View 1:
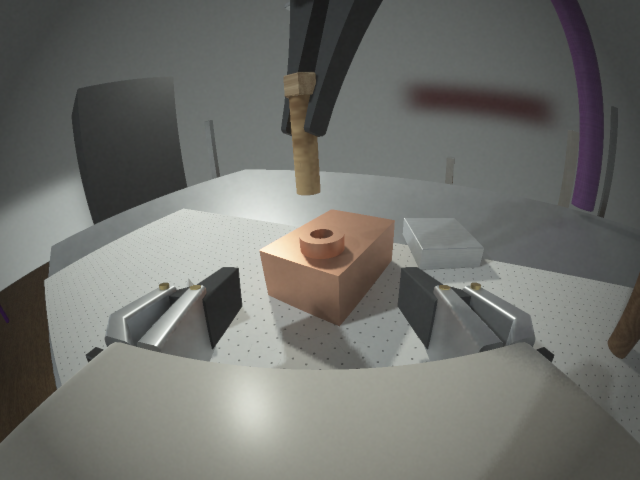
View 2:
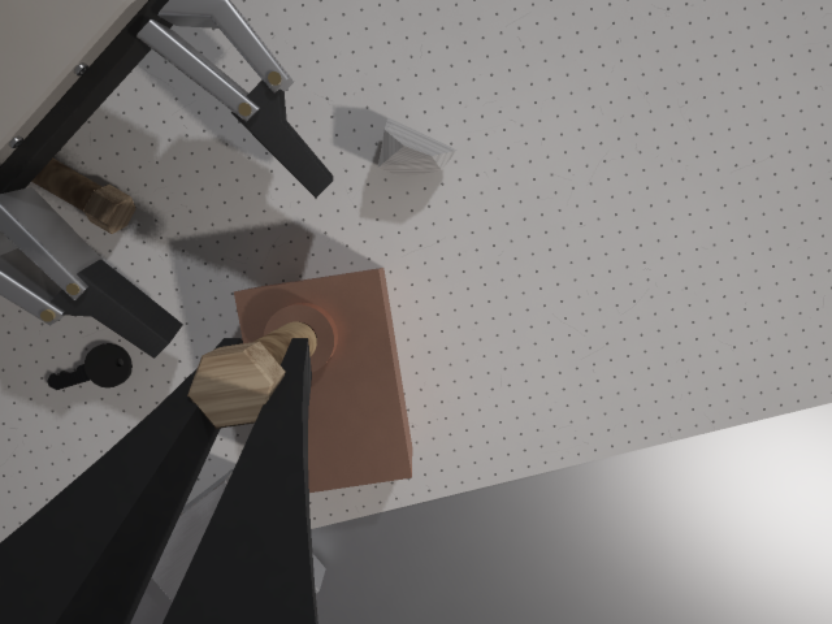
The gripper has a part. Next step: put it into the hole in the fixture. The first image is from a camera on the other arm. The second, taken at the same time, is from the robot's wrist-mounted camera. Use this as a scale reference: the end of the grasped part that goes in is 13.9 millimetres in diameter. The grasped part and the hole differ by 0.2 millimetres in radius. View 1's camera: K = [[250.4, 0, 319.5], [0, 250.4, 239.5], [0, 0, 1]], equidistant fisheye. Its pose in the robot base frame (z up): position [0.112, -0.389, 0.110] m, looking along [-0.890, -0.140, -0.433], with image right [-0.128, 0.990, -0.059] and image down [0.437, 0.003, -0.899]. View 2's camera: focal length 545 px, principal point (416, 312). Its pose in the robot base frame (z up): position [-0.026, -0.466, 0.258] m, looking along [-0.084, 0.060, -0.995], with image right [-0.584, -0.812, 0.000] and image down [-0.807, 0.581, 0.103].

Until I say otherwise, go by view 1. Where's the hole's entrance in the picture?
(321, 233)

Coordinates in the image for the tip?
(308, 192)

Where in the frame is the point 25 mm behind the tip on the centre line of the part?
(305, 149)

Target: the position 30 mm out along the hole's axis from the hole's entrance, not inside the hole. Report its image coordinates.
(318, 185)

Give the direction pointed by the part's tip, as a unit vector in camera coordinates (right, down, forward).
[0.06, 0.90, 0.43]

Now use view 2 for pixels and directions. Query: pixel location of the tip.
(296, 341)

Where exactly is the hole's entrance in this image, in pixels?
(298, 340)

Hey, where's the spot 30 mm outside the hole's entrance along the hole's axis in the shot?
(279, 353)

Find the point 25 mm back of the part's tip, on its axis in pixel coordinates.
(277, 355)

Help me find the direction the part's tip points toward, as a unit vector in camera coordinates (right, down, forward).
[0.00, -0.10, 0.99]

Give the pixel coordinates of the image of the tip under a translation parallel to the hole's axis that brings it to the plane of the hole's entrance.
(311, 331)

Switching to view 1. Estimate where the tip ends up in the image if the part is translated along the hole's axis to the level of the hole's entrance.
(311, 233)

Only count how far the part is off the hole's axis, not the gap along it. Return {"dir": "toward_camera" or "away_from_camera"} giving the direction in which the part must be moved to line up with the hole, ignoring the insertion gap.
{"dir": "toward_camera"}

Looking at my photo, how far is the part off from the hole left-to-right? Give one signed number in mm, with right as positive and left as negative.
-5.9 mm
